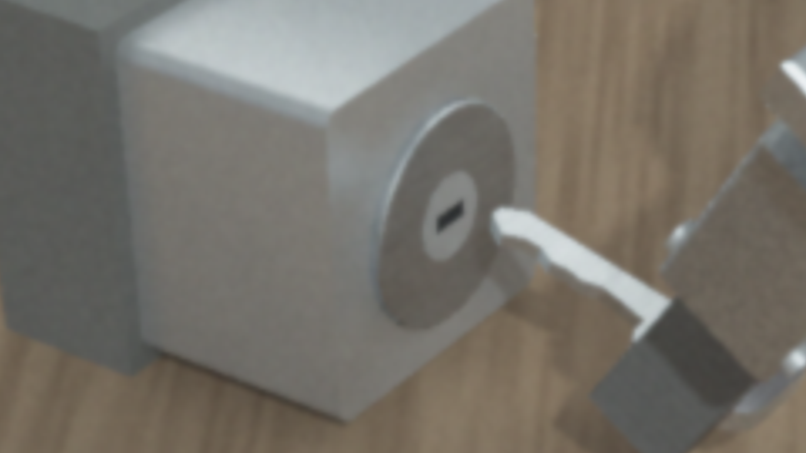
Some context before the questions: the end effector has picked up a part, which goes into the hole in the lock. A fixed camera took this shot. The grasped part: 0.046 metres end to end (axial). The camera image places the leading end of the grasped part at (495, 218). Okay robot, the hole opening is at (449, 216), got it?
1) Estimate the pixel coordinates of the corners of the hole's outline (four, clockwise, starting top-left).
(435, 218), (463, 198), (464, 214), (436, 234)

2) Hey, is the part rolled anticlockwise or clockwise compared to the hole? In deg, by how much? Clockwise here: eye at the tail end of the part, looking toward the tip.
Unclear from this view: probably between 21° clockwise and 12° anticlockwise. I'd look again from closer, or from another side.

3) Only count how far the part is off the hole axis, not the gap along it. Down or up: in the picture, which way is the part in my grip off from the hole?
up

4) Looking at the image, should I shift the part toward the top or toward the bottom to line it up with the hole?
Shift it toward the bottom of the image.

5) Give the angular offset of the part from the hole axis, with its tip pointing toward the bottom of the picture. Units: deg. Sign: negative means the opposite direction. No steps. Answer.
-12

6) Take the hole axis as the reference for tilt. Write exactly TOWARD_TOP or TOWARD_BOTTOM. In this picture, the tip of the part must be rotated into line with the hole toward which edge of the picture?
TOWARD_BOTTOM

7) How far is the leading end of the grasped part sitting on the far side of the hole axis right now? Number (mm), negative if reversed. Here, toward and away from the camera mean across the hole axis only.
-3.4

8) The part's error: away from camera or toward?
Toward the camera.

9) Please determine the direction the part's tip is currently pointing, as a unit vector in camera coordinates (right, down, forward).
[-0.82, -0.54, 0.20]

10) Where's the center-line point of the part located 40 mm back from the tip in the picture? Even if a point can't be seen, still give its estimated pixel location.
(744, 374)

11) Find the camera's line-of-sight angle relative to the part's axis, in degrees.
70°

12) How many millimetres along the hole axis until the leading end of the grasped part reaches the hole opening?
8.6 mm

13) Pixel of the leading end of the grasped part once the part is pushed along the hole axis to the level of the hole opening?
(441, 199)

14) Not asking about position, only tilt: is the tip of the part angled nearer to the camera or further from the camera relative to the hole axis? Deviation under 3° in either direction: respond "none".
Nearer
